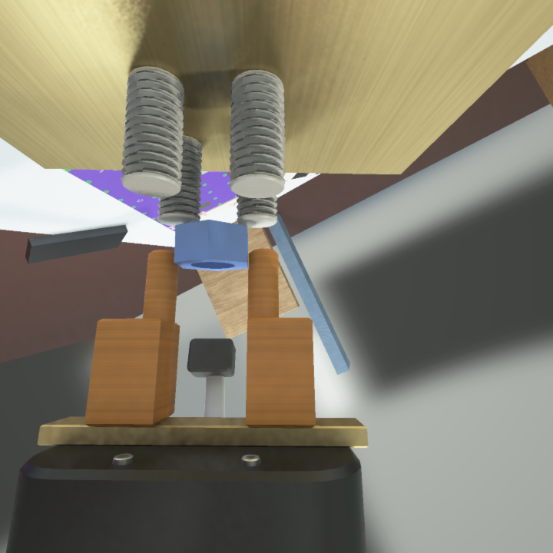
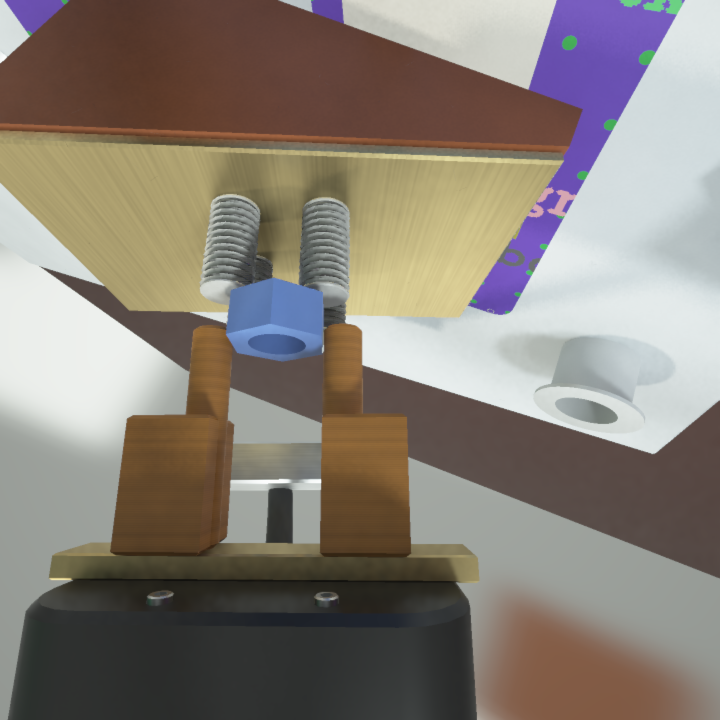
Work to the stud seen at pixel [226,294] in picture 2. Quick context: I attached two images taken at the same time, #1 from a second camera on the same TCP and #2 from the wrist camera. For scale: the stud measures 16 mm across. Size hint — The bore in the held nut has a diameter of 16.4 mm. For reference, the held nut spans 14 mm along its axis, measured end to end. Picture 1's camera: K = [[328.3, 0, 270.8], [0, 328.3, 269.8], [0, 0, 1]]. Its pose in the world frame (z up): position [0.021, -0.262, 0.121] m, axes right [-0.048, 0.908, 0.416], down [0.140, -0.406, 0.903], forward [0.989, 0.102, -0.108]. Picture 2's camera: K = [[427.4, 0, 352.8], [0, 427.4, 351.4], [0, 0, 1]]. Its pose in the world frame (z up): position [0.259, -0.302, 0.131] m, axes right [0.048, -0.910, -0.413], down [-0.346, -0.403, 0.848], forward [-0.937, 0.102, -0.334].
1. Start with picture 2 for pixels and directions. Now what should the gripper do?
Shift the held nut 16 mm to the left and 5 mm away from the viewer. Then slide it straight on.
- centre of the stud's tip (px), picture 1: (256, 222)
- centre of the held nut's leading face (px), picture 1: (214, 230)
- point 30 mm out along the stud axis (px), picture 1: (256, 301)
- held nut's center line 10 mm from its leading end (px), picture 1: (213, 256)
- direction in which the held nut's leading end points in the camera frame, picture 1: [-0.01, -0.99, 0.14]
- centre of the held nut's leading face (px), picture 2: (280, 302)
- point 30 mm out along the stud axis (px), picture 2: (215, 391)
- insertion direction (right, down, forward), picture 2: [0.00, -0.94, 0.35]
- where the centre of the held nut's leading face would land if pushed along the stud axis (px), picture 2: (280, 293)
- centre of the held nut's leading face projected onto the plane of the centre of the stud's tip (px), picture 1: (214, 223)
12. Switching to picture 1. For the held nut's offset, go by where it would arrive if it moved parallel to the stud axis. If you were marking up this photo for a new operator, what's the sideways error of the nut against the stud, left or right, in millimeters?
Left, 16 mm
